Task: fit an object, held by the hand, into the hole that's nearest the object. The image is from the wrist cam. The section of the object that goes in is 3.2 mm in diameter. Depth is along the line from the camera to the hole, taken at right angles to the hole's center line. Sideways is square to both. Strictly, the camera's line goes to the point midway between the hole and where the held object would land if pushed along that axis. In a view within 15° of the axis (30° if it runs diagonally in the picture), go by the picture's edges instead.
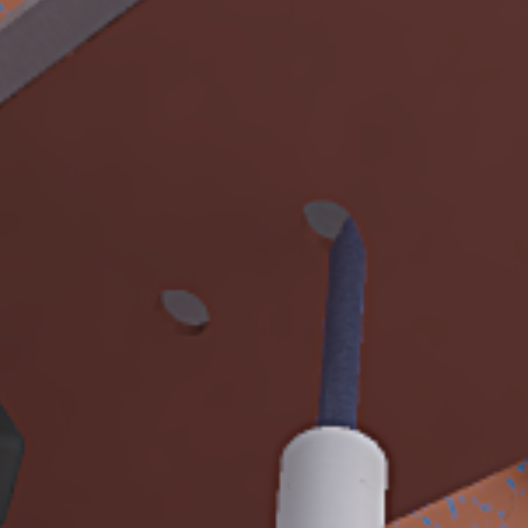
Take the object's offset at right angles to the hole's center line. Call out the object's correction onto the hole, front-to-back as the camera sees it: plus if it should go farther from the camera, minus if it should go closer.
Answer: +3 mm
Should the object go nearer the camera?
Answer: No
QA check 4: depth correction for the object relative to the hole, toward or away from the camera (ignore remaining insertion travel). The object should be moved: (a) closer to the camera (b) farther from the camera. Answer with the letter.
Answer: b
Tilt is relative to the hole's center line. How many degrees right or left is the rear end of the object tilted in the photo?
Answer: 14° right.
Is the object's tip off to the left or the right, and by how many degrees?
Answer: The left, 14°
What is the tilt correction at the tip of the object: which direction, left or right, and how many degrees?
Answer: Right, 14°
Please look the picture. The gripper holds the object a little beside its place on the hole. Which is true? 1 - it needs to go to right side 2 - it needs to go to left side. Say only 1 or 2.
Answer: 2
